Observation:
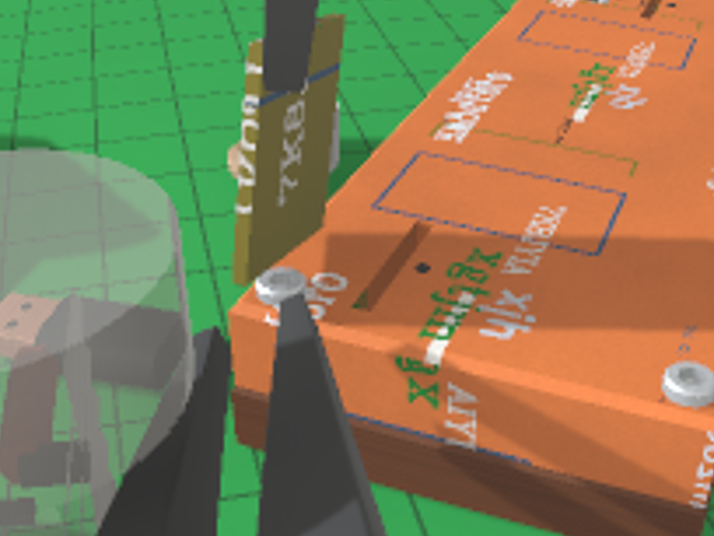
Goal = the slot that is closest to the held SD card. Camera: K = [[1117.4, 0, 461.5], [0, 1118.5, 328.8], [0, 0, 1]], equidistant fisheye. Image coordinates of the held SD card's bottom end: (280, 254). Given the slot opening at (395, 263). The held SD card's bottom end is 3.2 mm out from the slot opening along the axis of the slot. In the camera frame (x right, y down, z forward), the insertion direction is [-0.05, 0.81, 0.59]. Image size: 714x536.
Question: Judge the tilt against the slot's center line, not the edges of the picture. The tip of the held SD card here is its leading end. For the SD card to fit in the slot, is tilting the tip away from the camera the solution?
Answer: Yes
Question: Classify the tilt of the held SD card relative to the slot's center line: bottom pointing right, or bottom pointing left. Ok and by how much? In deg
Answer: 6 degrees left
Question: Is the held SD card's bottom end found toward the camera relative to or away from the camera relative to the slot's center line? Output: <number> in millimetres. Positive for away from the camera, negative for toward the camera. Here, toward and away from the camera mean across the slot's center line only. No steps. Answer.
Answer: -2.0
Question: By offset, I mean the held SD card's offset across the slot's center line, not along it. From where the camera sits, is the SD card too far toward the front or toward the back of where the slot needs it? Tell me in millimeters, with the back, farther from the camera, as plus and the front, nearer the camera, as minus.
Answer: -2.0 mm
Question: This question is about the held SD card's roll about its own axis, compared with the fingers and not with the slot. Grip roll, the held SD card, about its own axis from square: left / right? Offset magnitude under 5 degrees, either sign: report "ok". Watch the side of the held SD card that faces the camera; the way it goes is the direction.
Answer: left
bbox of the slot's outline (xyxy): [351, 220, 434, 311]
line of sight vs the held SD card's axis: 66 degrees
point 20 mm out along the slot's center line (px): (397, 136)
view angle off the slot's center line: 57 degrees
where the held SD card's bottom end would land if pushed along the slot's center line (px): (281, 273)
